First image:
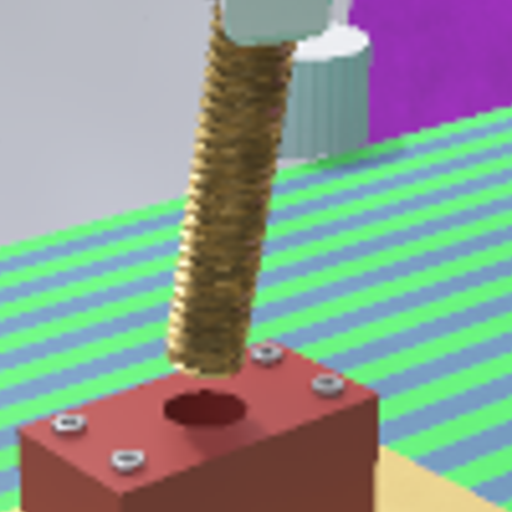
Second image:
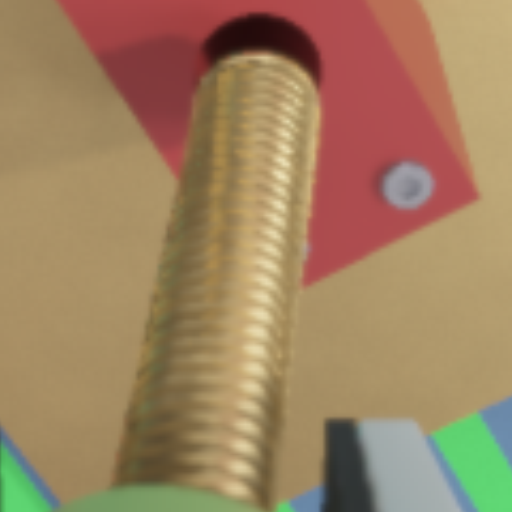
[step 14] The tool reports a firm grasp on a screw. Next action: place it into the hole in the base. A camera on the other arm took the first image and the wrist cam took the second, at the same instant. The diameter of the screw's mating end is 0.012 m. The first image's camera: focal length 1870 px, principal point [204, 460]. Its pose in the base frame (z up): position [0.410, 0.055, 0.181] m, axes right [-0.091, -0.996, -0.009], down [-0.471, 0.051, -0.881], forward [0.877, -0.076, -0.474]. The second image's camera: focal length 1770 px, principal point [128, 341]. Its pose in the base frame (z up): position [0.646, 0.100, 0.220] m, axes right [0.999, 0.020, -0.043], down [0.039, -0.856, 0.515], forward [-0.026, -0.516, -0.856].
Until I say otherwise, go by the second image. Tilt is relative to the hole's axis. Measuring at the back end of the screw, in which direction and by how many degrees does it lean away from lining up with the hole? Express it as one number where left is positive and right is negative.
+6°
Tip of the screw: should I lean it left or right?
Left.
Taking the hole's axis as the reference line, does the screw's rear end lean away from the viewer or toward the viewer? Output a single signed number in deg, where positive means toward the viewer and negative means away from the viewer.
-7
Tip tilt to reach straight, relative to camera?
7° away from the camera.
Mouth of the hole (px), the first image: [205, 408]
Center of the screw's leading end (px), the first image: [204, 360]
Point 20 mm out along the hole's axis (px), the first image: [203, 282]
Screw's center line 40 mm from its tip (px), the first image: [243, 101]
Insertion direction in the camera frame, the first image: [0.01, 0.88, 0.47]
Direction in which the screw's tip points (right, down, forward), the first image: [-0.13, 0.83, 0.54]
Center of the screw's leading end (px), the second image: [258, 105]
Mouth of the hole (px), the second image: [257, 74]
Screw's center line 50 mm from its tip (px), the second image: [198, 465]
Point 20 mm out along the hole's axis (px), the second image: [262, 162]
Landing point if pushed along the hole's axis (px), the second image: [256, 73]
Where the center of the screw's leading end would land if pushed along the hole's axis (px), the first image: [204, 409]
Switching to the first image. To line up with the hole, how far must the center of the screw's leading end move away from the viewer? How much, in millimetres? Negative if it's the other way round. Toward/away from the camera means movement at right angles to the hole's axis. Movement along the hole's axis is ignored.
0
